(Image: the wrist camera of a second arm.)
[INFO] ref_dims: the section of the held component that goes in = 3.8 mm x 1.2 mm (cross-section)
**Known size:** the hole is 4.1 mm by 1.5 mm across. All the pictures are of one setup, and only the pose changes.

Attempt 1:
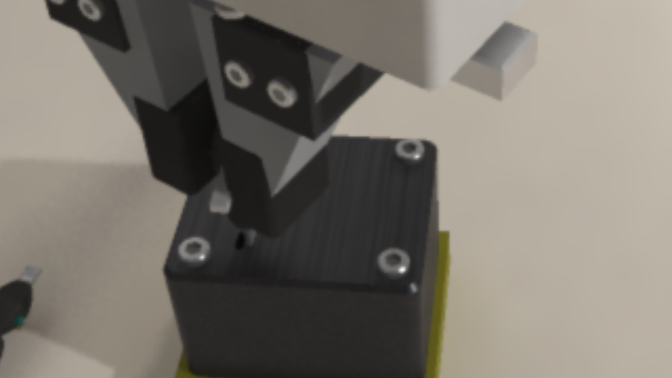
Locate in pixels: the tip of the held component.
[251, 238]
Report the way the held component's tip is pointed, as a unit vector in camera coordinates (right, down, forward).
[0.02, 0.76, 0.65]

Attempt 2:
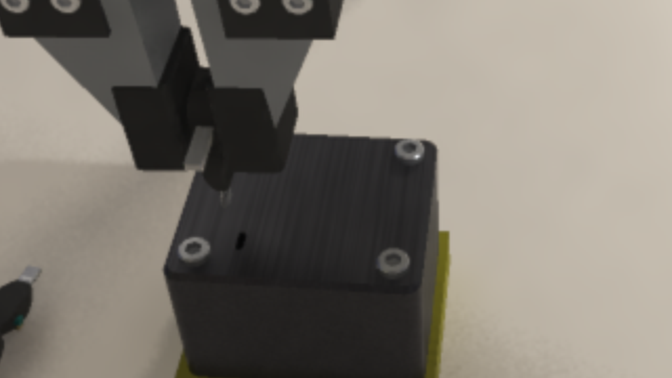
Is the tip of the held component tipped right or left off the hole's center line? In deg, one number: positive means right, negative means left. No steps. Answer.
-0.7
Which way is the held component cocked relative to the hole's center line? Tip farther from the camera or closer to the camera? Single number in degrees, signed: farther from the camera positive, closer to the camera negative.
0.6
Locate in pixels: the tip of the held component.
[226, 200]
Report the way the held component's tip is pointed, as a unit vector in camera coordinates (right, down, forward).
[0.00, 0.75, 0.66]

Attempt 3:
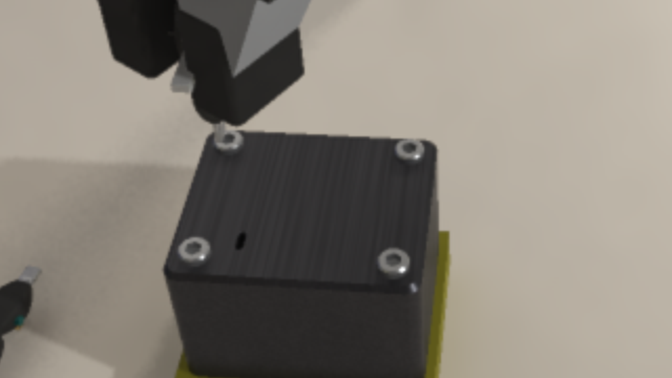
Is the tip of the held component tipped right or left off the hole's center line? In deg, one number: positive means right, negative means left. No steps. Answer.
0.0
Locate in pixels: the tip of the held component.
[220, 135]
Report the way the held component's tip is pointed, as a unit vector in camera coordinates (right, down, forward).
[0.02, 0.76, 0.65]

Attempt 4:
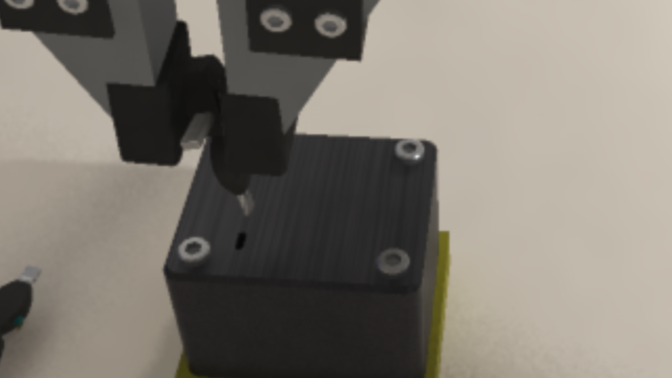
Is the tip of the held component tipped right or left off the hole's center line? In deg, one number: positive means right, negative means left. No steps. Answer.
7.8
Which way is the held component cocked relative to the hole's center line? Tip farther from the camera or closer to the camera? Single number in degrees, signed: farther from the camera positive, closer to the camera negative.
-15.0
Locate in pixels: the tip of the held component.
[249, 209]
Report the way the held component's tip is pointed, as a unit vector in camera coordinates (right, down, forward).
[0.21, 0.86, 0.46]

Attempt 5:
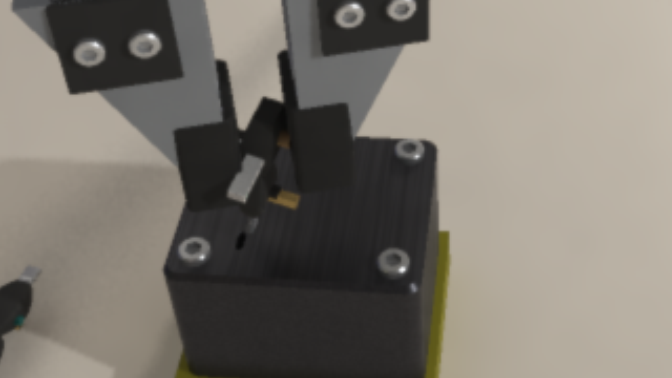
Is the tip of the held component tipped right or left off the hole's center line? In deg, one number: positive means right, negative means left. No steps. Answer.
-11.0
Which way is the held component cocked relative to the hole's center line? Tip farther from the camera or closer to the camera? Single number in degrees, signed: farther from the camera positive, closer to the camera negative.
4.4
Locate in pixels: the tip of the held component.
[252, 226]
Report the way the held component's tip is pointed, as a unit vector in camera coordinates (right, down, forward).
[-0.19, 0.73, 0.66]

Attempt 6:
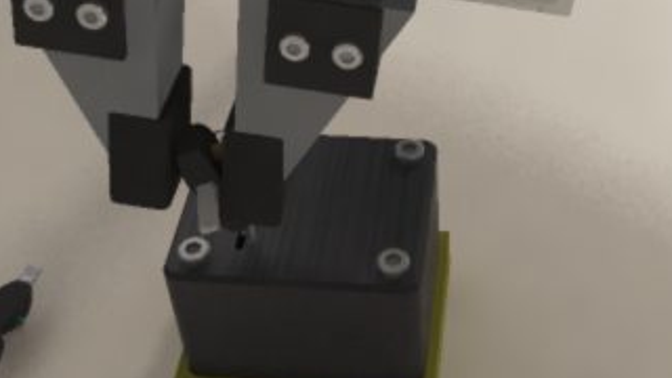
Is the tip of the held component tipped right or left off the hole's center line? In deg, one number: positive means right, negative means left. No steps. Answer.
14.4
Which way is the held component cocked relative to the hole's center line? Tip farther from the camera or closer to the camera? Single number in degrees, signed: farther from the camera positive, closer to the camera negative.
5.3
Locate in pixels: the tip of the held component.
[251, 235]
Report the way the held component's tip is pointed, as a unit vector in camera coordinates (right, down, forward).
[0.23, 0.63, 0.74]

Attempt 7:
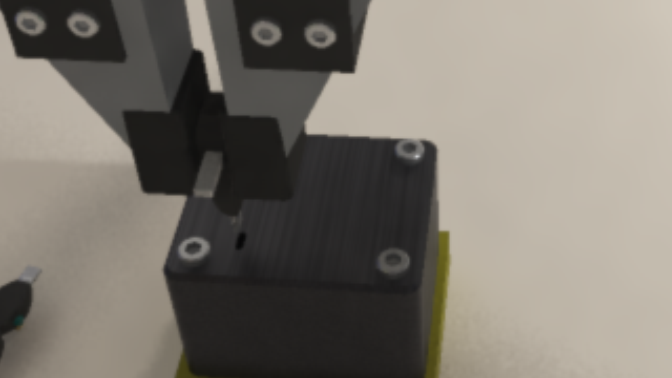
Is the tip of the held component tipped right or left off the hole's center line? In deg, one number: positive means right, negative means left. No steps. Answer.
0.0
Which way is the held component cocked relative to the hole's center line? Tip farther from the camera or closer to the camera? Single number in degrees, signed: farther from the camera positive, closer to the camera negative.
0.0
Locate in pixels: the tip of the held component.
[237, 225]
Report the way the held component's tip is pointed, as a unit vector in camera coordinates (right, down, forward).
[0.02, 0.76, 0.65]

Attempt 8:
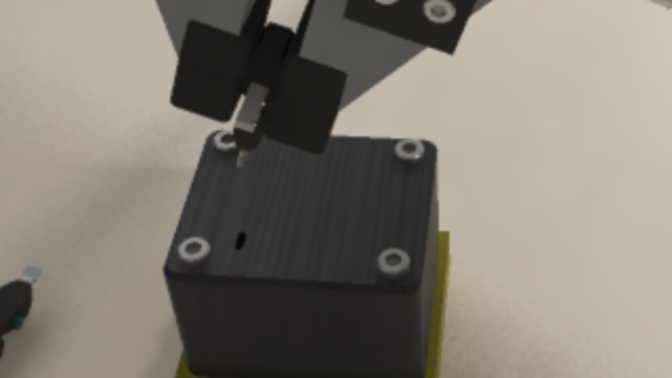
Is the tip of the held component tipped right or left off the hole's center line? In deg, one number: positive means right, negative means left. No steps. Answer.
-16.3
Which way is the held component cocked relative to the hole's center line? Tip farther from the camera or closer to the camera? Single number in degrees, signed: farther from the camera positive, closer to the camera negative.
7.3
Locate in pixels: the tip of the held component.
[241, 159]
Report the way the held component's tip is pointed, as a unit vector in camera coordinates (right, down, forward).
[-0.29, 0.69, 0.66]
